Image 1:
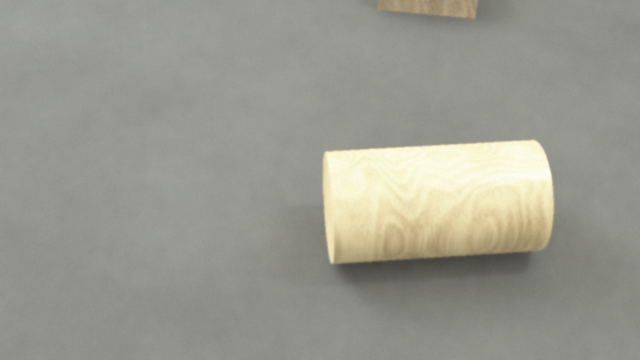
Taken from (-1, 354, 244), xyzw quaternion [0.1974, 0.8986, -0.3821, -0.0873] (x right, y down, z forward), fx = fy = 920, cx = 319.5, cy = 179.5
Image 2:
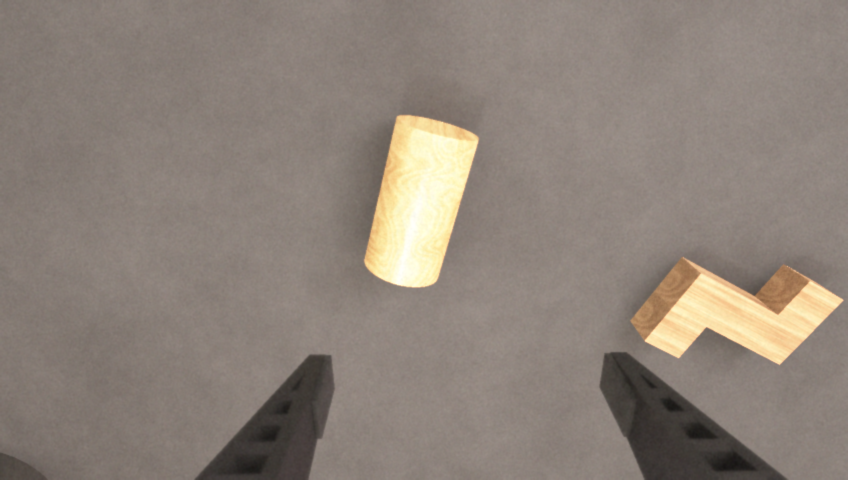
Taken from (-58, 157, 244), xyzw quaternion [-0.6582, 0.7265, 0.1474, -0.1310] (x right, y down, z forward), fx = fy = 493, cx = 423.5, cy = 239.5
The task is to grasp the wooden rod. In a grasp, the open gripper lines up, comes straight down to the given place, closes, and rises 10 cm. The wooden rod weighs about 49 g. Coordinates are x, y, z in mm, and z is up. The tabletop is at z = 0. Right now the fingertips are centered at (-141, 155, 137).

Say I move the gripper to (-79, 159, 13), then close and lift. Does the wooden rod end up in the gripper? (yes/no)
no

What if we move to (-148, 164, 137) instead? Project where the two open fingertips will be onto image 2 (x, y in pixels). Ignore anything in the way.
(302, 395) and (563, 393)

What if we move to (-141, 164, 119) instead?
(313, 336) and (550, 334)

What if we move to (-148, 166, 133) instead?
(300, 384) and (555, 383)

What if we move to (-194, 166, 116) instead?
(337, 460) and (541, 459)

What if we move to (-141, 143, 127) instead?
(378, 345) and (629, 343)

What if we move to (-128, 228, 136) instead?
(51, 352) and (320, 350)
